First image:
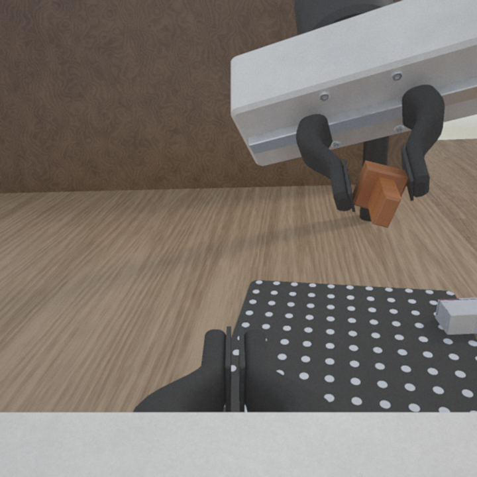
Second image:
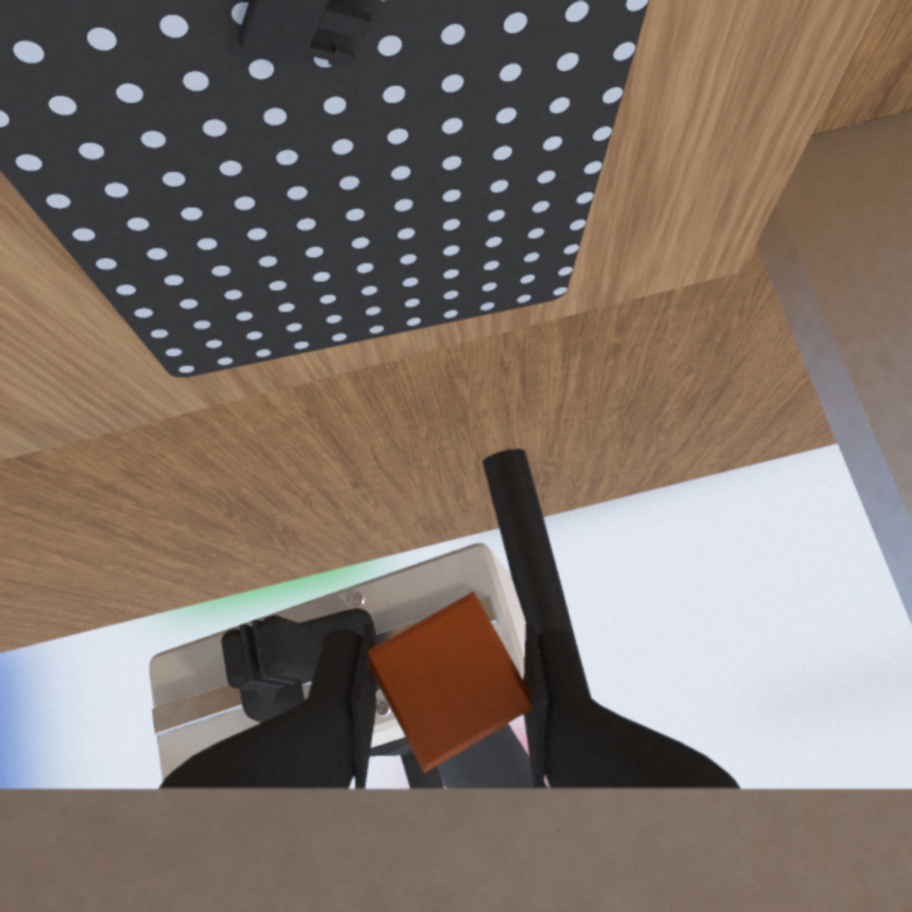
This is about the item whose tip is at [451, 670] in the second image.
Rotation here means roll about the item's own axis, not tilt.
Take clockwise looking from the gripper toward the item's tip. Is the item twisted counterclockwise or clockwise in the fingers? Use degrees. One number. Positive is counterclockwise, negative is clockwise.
29
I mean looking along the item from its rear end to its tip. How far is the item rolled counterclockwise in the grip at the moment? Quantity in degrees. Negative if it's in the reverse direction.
29
